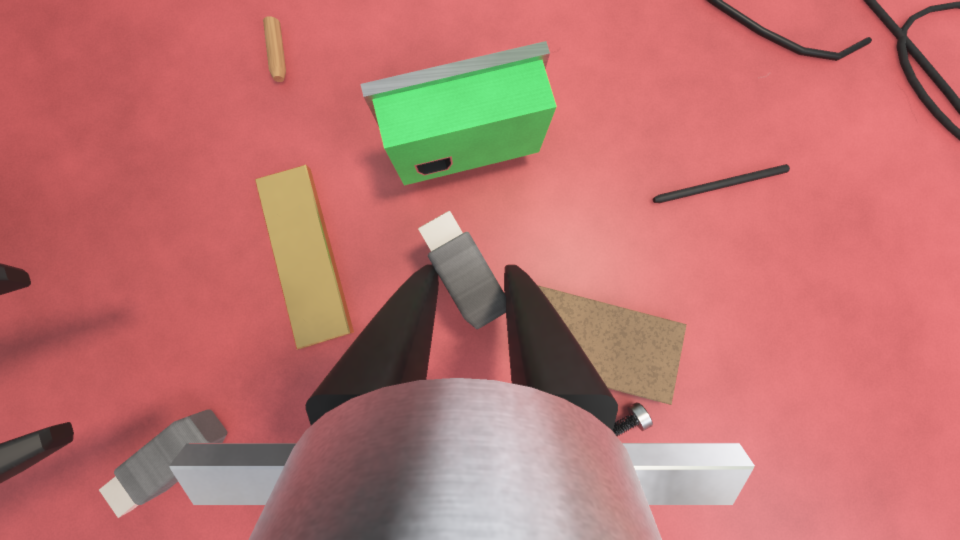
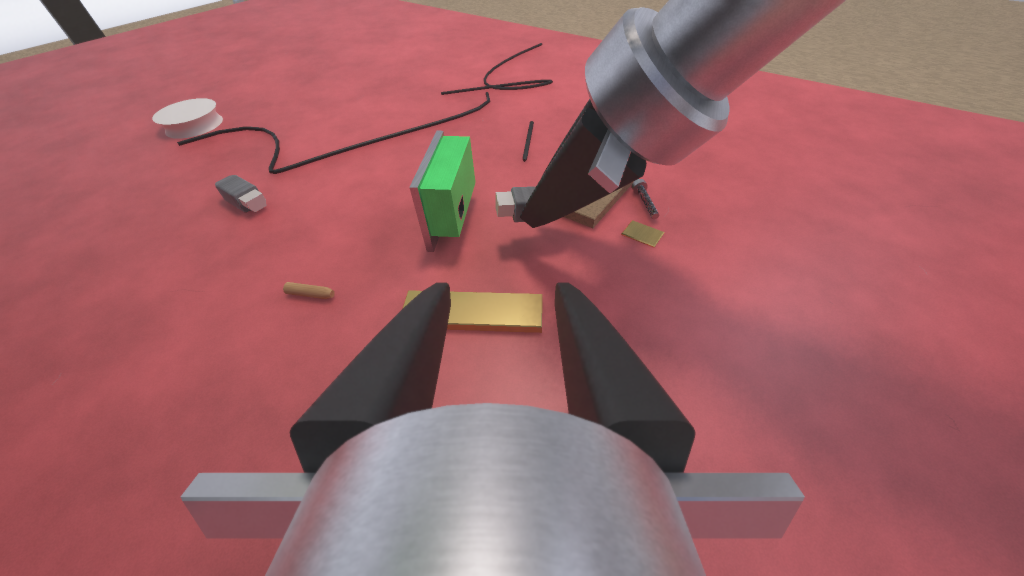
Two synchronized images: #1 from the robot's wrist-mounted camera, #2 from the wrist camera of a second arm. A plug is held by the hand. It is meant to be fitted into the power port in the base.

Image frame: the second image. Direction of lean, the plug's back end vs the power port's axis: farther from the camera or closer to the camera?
farther
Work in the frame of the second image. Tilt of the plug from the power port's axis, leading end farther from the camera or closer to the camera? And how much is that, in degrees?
16° closer
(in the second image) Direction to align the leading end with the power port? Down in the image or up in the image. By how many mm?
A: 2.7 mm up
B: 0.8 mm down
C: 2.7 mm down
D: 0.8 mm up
C
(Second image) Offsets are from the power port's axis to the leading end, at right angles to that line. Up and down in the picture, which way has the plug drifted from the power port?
Up
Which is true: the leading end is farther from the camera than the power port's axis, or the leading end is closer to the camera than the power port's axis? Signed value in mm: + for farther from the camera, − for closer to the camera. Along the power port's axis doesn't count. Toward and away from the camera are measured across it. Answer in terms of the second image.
-9.0
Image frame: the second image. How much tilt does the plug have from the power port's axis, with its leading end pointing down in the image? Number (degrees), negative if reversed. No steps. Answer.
5
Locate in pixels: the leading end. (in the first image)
(434,221)
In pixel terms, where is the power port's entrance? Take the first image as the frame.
(434,166)
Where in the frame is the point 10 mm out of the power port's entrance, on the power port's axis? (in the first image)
(440,188)
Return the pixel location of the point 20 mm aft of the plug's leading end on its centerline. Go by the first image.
(459,264)
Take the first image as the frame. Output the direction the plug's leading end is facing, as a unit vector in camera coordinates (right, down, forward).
[-0.50, -0.86, 0.00]
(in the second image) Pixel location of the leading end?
(496,205)
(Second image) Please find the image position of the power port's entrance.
(461,208)
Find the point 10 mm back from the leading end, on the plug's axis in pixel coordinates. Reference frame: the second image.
(511,204)
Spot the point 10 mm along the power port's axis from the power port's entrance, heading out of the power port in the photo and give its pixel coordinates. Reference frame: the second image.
(475,208)
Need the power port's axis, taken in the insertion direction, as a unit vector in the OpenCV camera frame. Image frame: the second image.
[-0.99, -0.06, 0.10]
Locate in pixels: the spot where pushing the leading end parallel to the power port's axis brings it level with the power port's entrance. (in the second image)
(458,204)
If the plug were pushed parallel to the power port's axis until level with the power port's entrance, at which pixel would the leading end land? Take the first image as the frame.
(419,162)
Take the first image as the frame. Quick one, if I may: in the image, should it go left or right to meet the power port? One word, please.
right
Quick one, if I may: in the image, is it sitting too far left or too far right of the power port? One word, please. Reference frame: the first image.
left
